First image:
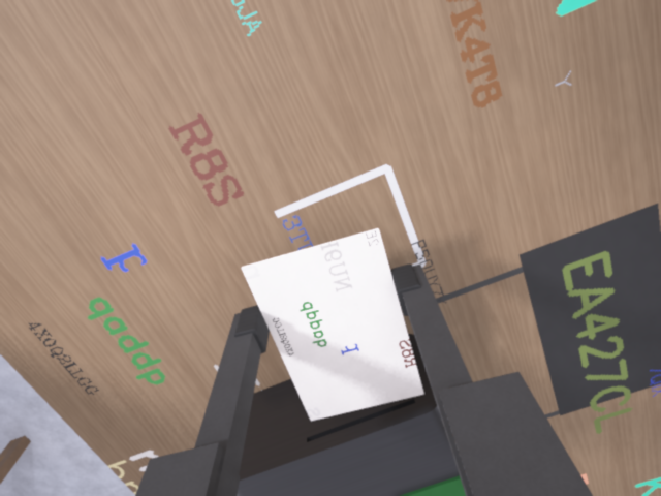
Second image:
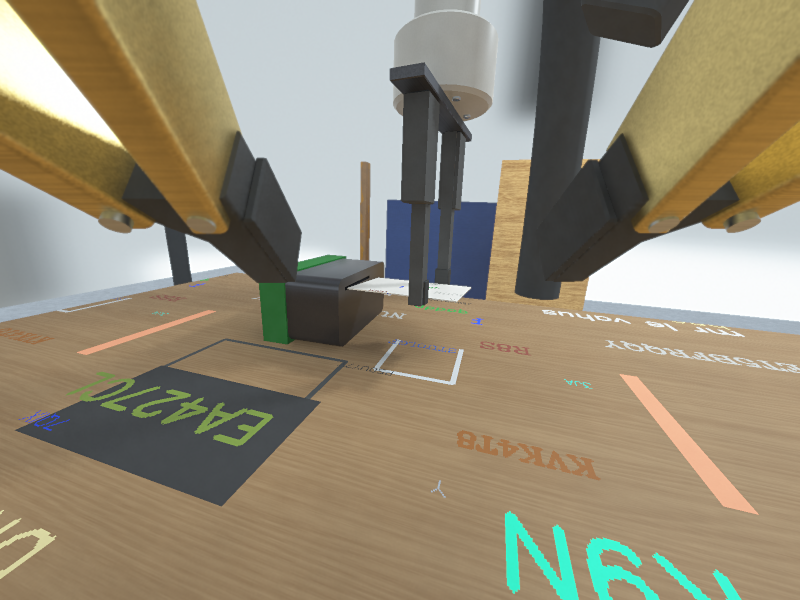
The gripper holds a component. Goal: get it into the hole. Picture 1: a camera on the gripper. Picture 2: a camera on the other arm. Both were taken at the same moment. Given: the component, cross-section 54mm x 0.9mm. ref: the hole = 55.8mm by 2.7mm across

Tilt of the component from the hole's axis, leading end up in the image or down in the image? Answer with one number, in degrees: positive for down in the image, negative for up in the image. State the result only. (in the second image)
-1
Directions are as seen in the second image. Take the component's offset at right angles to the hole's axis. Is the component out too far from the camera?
No
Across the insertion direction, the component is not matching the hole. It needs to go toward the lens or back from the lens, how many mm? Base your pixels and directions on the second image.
Back from the lens, 7 mm.
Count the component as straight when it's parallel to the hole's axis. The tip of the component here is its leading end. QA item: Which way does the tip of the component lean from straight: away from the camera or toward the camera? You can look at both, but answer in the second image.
The tip leans 8° away from the camera.
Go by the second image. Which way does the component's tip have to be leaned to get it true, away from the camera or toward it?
Toward
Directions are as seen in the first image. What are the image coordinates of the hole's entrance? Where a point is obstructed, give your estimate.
(359, 420)
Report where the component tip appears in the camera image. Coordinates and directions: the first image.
(366, 407)
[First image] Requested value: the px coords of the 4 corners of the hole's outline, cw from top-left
(306, 437), (414, 398), (415, 402), (306, 442)
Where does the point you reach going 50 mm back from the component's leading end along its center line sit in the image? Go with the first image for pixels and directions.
(336, 322)
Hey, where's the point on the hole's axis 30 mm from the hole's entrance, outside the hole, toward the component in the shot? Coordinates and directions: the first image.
(333, 376)
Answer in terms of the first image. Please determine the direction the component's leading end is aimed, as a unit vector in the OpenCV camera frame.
[0.29, 0.85, 0.43]
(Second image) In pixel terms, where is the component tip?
(364, 282)
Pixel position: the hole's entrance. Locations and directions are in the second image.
(358, 282)
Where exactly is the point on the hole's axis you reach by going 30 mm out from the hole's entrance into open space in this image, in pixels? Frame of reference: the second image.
(391, 285)
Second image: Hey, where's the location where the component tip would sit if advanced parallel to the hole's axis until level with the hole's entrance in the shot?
(355, 281)
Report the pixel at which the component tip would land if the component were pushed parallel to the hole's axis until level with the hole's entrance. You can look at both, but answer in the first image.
(373, 418)
